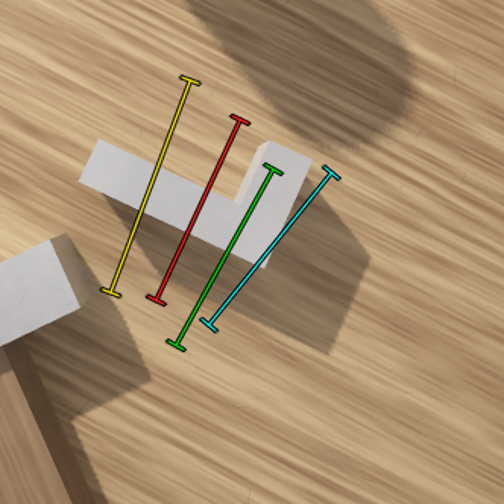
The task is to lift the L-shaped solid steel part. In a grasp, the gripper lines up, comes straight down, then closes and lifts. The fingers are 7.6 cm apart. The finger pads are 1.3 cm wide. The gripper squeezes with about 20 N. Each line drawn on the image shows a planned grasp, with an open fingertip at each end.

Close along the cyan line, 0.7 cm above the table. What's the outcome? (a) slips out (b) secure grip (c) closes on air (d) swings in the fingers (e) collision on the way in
a
